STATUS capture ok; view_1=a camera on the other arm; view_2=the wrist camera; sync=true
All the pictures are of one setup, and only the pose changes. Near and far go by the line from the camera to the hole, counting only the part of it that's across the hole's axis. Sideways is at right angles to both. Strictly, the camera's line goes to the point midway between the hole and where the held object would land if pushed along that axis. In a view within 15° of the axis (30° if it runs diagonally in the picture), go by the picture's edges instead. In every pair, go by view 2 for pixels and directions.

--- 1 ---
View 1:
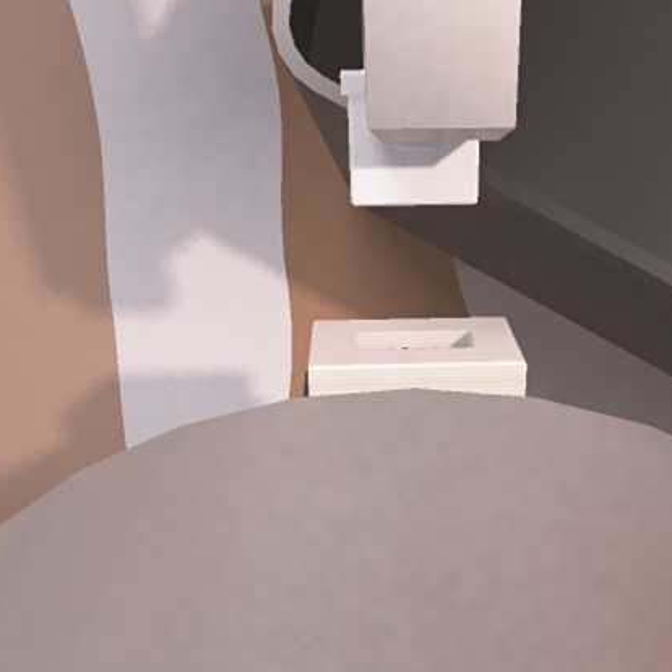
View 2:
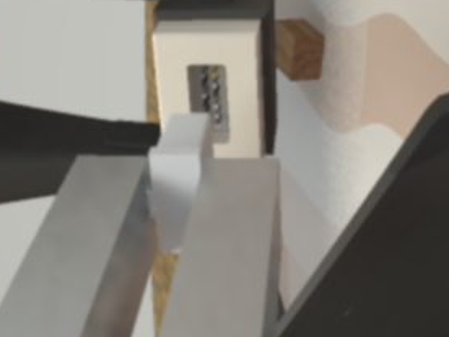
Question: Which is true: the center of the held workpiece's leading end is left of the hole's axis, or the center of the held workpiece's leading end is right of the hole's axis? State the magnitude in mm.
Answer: 0 mm

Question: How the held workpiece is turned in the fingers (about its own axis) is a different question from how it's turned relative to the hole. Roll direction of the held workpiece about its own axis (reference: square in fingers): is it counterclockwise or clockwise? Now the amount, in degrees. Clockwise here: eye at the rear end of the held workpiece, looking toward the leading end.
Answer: 0°

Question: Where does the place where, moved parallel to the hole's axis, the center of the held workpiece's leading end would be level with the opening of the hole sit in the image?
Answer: (208, 105)

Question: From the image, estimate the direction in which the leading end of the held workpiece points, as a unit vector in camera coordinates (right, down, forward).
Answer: [0.00, -0.41, 0.91]

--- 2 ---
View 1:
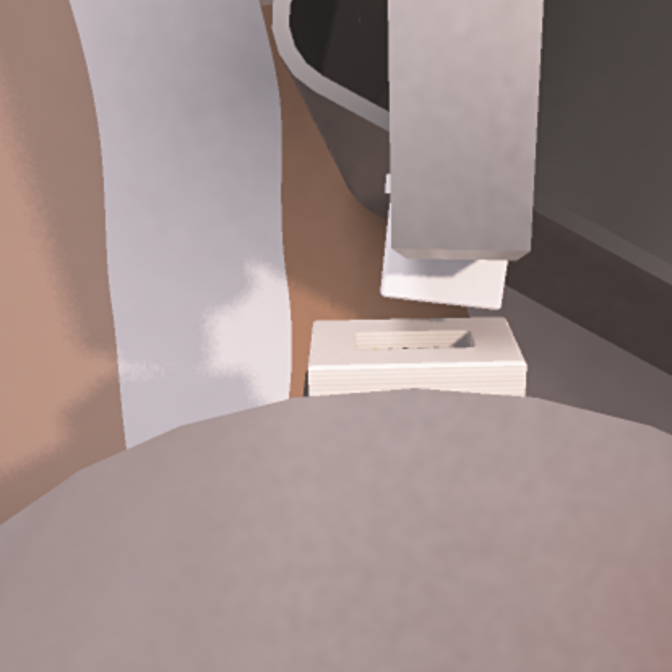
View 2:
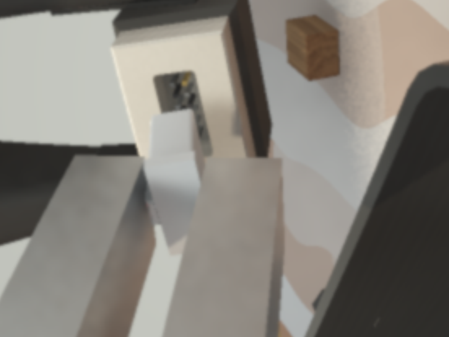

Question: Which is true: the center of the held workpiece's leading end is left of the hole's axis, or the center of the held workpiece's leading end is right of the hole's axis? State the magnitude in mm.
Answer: 1 mm right

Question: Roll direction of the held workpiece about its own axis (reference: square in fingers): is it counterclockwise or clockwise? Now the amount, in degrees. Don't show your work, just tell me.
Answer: 6° counterclockwise

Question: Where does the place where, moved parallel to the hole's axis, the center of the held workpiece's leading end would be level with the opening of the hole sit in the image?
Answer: (186, 134)

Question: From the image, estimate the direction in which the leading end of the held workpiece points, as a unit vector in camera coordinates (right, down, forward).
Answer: [-0.15, -0.50, 0.85]

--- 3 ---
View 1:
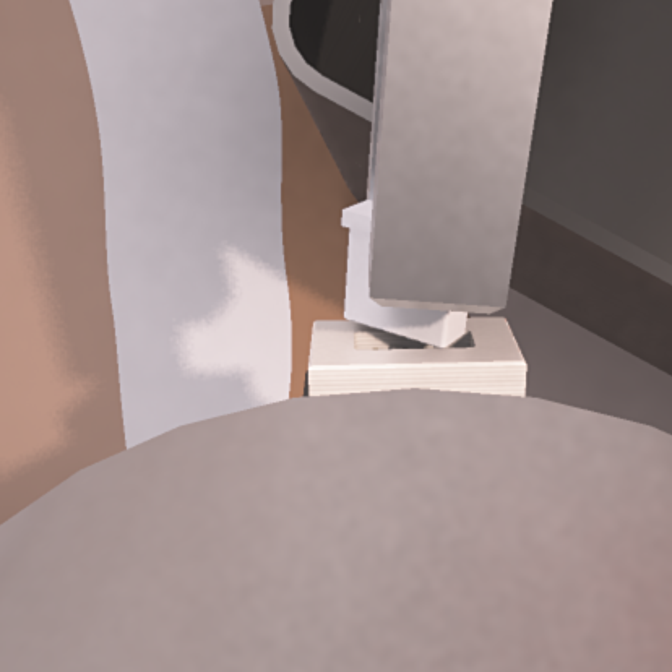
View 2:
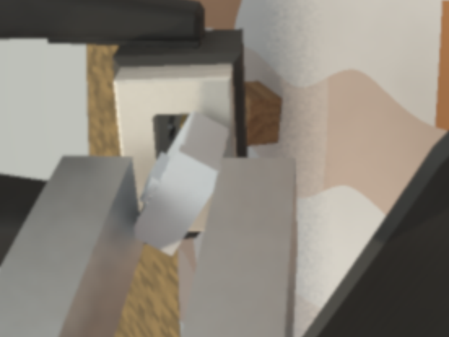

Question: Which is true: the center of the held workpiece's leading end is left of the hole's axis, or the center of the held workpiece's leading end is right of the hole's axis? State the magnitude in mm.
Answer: 2 mm right

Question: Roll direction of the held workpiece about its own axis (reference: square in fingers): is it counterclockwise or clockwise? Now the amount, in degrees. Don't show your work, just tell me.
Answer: 32° clockwise

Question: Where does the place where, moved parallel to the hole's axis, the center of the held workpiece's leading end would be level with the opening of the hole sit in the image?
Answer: (190, 152)

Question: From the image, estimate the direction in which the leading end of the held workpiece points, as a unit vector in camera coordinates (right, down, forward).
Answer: [0.00, -0.41, 0.91]
